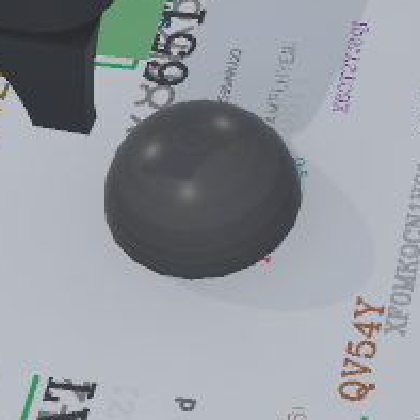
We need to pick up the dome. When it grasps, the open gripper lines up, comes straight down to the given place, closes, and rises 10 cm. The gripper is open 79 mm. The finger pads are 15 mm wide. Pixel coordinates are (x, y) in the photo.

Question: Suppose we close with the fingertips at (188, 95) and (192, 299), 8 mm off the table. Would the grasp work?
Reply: Yes.
